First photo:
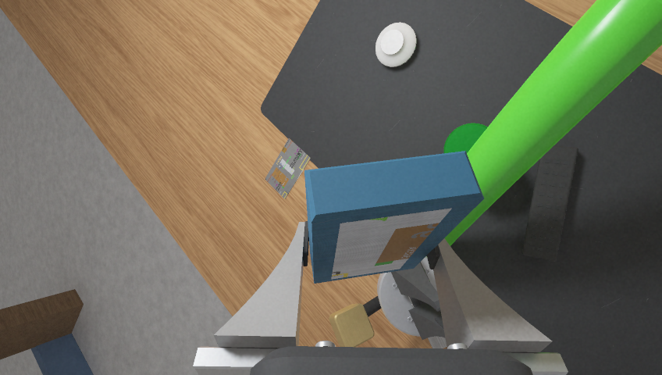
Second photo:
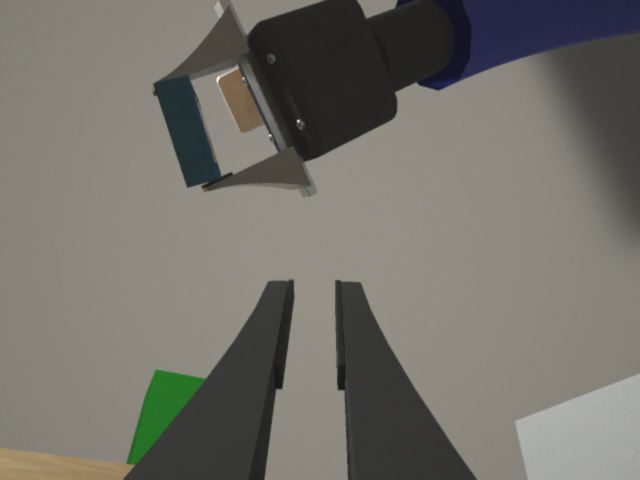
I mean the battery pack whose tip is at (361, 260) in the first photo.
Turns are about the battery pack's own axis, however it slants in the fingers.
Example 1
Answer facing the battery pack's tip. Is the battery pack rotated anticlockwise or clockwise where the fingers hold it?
clockwise
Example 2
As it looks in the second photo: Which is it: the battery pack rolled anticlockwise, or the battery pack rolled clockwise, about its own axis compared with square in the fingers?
clockwise
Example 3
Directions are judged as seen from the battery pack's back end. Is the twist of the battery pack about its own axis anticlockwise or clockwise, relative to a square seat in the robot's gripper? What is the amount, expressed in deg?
10 deg anticlockwise
